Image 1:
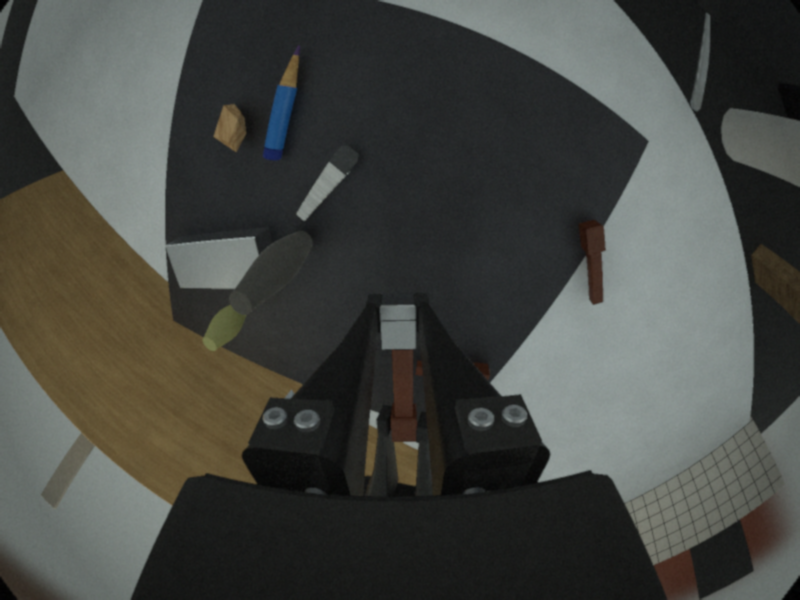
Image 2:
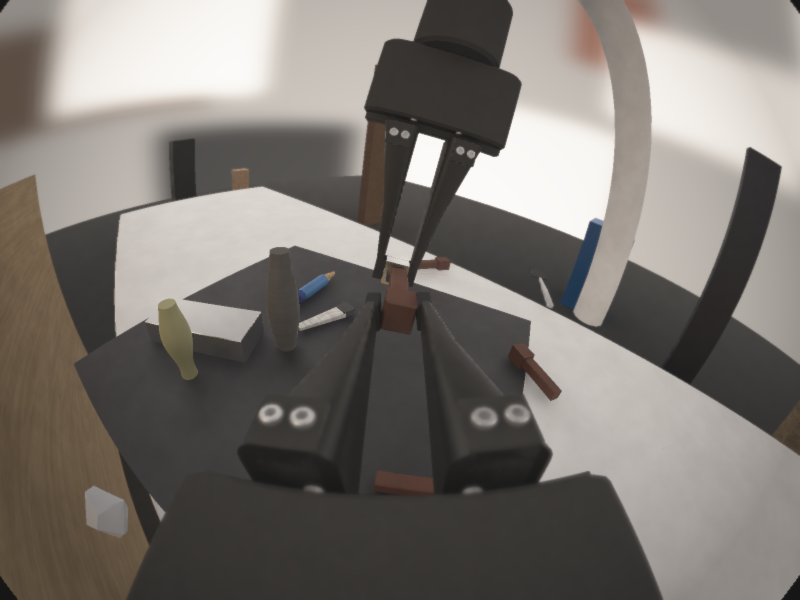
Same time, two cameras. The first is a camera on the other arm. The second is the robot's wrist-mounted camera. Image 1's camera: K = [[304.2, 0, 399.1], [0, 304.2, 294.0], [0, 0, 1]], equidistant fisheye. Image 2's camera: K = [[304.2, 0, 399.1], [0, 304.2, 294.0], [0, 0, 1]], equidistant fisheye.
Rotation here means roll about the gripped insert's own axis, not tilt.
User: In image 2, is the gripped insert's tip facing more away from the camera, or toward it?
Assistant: Away

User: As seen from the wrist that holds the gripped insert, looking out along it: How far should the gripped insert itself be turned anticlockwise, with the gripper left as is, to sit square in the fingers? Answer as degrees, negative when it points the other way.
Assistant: +14

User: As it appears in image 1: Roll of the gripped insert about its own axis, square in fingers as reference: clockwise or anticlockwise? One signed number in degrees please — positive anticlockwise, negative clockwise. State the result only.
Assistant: +14

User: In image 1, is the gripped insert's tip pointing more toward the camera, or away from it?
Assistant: Toward

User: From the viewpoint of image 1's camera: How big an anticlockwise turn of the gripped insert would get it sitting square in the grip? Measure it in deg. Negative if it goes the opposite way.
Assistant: -14
